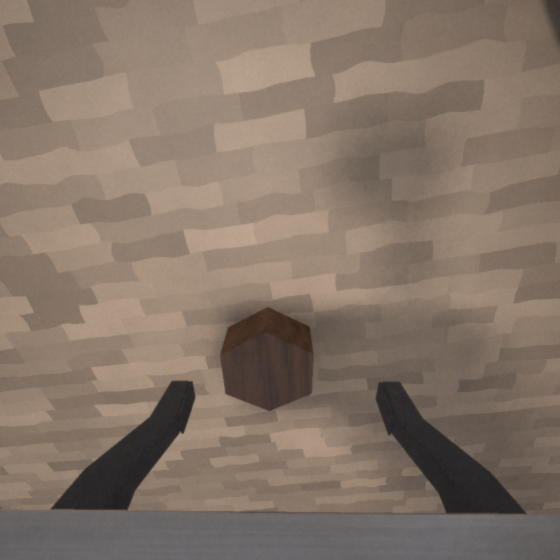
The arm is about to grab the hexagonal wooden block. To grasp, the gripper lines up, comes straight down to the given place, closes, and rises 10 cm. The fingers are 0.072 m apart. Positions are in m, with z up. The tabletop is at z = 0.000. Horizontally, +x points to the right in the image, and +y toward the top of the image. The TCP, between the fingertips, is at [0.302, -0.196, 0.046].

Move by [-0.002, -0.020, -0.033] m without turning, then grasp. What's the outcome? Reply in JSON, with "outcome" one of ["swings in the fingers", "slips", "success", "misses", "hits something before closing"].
{"outcome": "success"}
